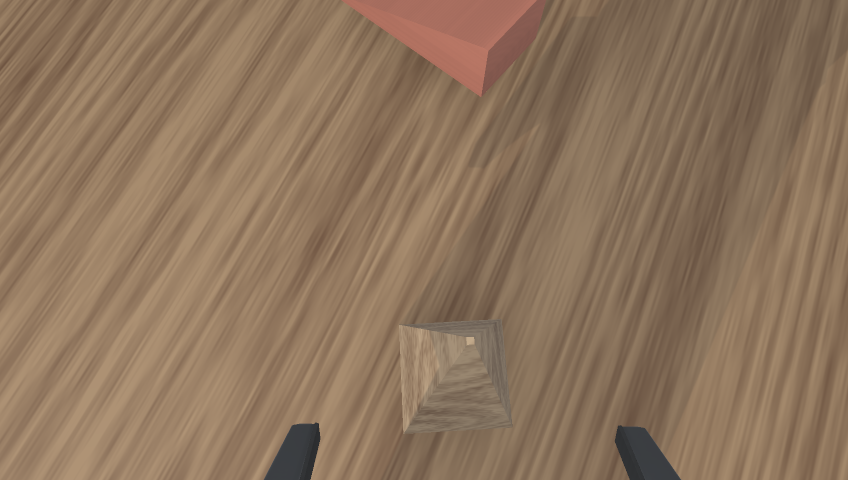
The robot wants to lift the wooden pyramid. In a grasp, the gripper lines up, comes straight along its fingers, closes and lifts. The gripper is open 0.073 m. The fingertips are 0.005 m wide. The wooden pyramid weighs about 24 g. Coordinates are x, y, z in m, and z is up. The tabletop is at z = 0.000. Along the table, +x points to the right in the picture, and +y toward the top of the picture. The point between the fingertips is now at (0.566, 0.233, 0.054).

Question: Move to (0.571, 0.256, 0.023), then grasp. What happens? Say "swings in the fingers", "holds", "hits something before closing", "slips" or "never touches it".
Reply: holds

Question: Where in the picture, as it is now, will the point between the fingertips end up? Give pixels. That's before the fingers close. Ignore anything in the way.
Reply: (473, 354)

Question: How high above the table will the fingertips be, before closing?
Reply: 0.023 m
